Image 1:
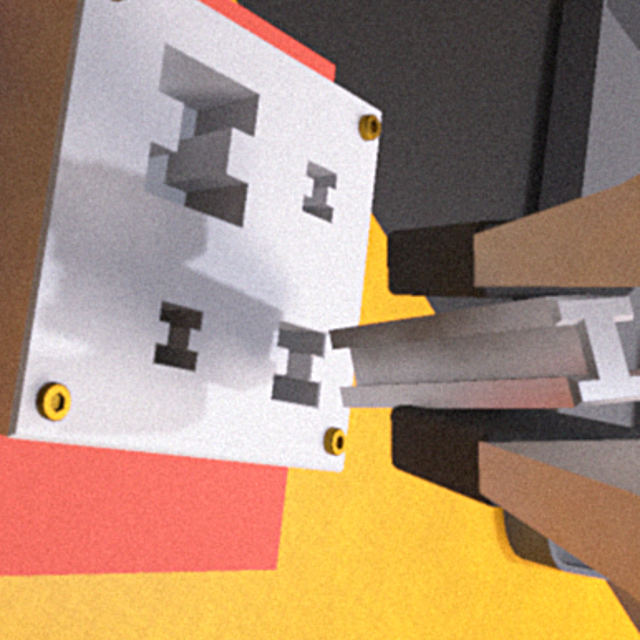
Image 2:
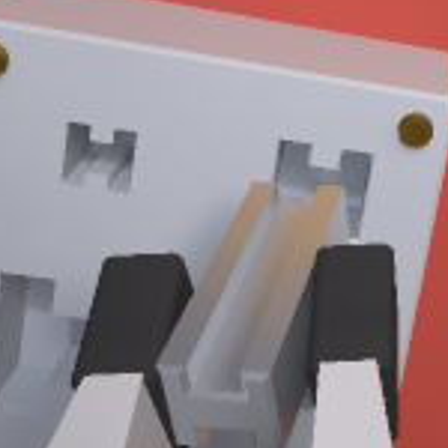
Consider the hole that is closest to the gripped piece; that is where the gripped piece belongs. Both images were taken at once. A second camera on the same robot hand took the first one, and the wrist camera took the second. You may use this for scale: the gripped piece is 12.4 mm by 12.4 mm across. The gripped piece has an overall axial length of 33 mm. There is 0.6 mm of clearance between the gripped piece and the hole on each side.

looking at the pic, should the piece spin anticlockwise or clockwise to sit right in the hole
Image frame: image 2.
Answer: clockwise
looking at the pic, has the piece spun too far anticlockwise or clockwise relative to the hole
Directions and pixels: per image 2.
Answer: anticlockwise
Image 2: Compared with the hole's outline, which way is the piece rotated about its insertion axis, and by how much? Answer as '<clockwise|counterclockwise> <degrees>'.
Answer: counterclockwise 12
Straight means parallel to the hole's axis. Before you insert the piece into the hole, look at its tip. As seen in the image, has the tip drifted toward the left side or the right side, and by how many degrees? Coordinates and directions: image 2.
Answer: The right side, 6 degrees
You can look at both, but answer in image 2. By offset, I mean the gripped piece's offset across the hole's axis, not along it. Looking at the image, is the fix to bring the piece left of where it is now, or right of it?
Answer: The fix is to bring it right.
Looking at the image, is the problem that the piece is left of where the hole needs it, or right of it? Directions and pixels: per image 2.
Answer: It's left of it.
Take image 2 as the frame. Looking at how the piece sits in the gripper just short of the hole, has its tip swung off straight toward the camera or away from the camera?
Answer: Its tip has swung 18° toward the camera.
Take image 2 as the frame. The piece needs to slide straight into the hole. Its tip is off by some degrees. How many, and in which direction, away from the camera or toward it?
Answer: 18 degrees, toward the camera.
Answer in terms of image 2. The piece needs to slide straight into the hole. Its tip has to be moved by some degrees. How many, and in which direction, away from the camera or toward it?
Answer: 18 degrees, away from the camera.
